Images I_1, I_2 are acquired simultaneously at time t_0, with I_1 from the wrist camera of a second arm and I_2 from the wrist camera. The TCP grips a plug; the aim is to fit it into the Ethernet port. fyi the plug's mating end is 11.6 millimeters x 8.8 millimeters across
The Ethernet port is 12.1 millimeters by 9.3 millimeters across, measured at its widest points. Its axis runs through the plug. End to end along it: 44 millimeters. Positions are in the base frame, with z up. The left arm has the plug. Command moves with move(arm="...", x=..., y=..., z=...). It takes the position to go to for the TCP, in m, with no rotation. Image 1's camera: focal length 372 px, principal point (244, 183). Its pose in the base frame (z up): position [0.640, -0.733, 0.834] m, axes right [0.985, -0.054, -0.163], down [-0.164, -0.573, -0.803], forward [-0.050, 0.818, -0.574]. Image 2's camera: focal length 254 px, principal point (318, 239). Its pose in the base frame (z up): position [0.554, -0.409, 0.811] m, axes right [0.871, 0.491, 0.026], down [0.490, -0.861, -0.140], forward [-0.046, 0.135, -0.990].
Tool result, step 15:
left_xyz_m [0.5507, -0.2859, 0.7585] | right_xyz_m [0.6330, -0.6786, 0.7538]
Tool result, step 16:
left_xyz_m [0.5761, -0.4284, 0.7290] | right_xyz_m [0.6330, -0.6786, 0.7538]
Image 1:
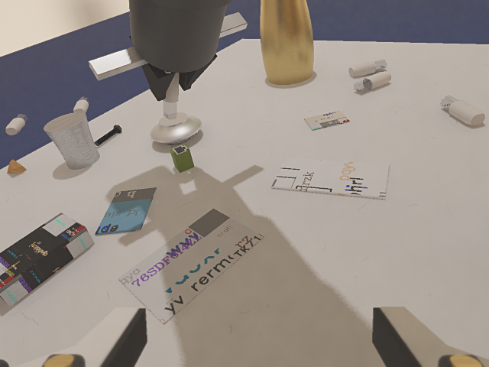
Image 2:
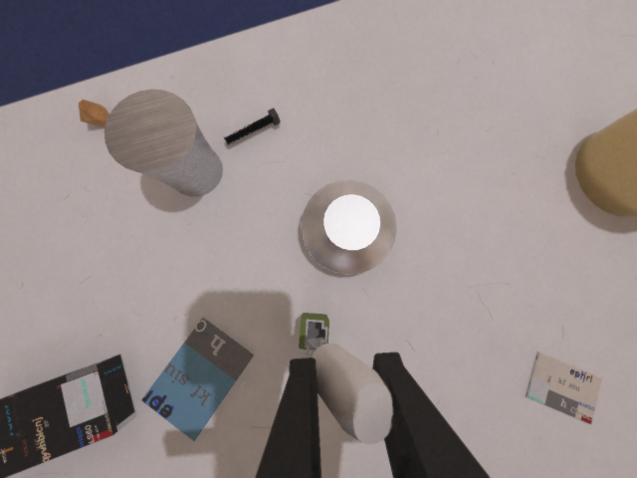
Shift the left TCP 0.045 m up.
move(arm="left", x=0.5761, y=-0.4284, z=0.7740)
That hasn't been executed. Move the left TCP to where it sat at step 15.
move(arm="left", x=0.5507, y=-0.2859, z=0.7585)
